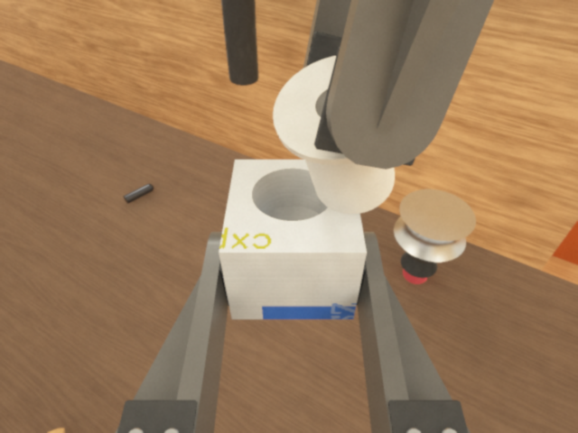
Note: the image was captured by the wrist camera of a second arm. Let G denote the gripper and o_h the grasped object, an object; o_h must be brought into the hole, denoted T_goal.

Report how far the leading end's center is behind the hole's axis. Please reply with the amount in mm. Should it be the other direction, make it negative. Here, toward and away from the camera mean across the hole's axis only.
2.6
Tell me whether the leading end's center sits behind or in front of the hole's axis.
Behind
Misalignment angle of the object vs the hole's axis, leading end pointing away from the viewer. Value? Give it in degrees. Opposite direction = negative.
18.4
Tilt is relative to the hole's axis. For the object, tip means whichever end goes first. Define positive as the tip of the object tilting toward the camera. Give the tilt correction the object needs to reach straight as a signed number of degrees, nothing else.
18.4
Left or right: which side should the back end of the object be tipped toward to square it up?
Right
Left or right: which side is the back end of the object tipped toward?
Left
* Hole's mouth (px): [292, 192]
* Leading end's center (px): [353, 179]
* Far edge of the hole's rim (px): [296, 168]
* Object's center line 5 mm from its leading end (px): [352, 170]
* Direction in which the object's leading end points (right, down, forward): [0.23, 0.46, 0.86]
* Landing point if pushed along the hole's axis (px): [352, 191]
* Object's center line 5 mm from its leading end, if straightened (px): [355, 166]
